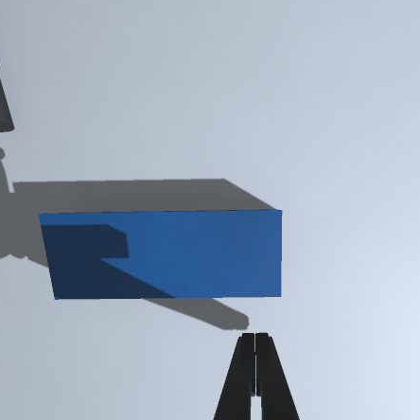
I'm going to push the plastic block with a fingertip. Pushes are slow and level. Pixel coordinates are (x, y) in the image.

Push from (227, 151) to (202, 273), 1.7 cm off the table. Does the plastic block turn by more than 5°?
Yes

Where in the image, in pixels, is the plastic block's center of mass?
(172, 252)
